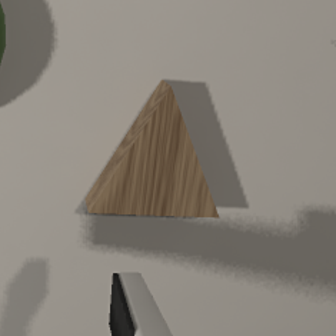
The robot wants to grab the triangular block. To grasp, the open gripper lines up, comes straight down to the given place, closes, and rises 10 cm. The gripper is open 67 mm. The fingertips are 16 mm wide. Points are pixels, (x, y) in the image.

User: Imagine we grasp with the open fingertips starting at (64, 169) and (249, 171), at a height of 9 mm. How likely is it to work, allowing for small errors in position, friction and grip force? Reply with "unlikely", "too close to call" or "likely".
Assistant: too close to call
